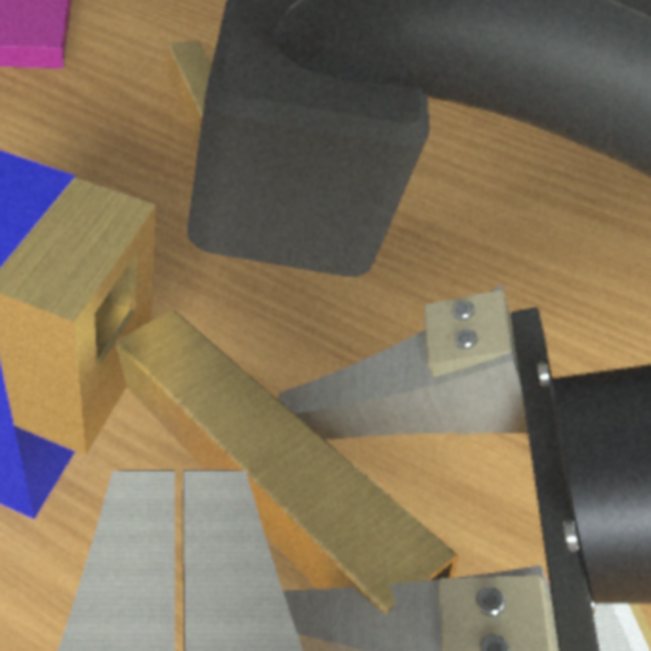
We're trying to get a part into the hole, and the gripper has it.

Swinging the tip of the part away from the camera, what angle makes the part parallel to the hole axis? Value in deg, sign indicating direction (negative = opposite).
-30.0
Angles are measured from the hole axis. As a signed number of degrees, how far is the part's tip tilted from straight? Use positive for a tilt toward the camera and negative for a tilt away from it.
-30.0°
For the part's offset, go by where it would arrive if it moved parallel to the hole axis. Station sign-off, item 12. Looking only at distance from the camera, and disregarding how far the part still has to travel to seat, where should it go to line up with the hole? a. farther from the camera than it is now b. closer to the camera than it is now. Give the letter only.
b
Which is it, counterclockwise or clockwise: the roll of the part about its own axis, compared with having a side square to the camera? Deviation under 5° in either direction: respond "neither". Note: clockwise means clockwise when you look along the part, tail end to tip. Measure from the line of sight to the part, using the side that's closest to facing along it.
clockwise
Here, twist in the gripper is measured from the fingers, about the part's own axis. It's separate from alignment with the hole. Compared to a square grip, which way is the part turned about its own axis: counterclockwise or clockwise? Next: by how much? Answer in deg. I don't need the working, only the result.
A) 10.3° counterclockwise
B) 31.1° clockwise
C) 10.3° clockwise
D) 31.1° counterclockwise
C
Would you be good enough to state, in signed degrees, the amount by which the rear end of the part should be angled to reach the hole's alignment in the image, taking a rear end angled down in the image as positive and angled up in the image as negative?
-16.4°
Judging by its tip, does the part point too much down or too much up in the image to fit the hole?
up
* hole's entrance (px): (116, 312)
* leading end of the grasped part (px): (151, 350)
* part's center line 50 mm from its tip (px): (263, 457)
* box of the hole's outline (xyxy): [96, 258, 134, 364]
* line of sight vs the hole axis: 72.7°
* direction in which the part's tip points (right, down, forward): [-0.56, -0.51, 0.65]
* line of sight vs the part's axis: 48.7°
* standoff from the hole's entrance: 1.01 cm
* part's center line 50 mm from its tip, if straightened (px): (318, 414)
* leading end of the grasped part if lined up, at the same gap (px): (150, 324)
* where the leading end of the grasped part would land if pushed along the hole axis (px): (119, 337)
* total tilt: 33.8°
